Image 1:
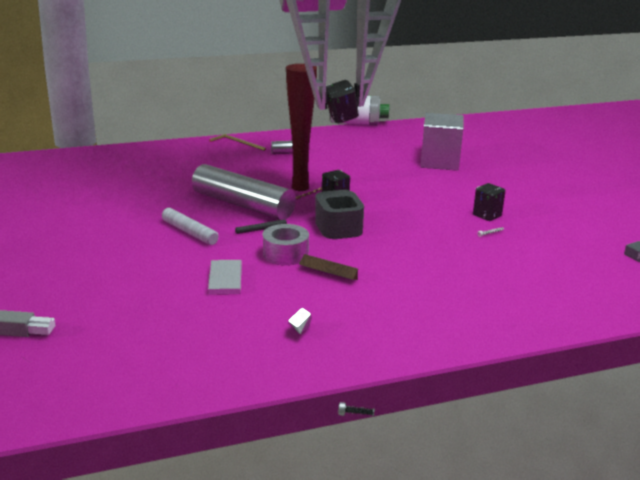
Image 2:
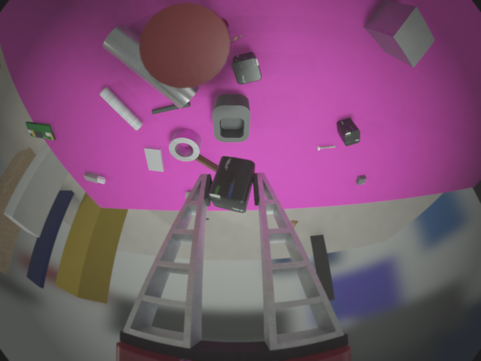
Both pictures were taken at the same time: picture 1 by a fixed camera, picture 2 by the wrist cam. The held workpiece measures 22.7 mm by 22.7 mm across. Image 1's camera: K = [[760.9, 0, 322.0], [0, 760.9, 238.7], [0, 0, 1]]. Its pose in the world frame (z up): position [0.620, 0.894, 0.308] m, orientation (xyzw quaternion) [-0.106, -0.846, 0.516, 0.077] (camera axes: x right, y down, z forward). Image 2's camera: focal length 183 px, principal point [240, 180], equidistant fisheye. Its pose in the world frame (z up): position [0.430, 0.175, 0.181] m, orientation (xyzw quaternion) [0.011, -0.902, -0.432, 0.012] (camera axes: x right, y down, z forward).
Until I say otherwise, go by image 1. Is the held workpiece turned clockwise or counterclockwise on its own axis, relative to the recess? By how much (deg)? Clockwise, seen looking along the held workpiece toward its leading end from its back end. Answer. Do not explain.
3° counterclockwise
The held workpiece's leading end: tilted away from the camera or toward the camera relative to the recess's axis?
away
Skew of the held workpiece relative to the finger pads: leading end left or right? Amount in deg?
15° right
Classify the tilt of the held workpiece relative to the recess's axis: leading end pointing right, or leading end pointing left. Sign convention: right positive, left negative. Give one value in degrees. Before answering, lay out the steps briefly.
Leading end at [344, 115]
20 mm back along its center line: [340, 96]
If it were straight, that would be at [344, 93]
The difference has a component of 3.9 px left
At about 1.14 px/mm, that's 3.9 / 1.14 = 3.4 mm
Its back end leans asin(3.4 / 20) = 10° that way, so its leading end points right
=> 10
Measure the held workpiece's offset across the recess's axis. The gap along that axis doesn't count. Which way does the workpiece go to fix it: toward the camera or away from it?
Toward the camera, 22.5 mm.
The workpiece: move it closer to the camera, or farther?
Closer
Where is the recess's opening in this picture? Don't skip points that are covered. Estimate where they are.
[341, 202]
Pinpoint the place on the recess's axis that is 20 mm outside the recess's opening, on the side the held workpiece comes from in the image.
[342, 182]
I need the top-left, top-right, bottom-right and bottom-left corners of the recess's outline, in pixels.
[324, 198], [350, 195], [359, 206], [331, 209]
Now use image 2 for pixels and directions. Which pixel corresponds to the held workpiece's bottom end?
[238, 166]
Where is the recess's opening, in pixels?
[231, 128]
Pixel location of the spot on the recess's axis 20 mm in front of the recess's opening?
[231, 139]
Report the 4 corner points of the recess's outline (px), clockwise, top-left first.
[219, 118], [244, 118], [243, 137], [220, 137]
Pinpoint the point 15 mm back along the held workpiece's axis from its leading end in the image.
[233, 186]
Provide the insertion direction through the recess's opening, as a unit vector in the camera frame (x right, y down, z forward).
[-0.01, -0.78, 0.63]
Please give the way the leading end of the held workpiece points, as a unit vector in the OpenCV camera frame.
[0.24, -0.87, 0.43]
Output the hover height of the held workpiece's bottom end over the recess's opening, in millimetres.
75.7
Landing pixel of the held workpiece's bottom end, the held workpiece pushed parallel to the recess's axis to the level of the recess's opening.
[238, 110]
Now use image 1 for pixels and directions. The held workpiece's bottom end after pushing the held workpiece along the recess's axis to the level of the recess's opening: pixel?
[341, 192]
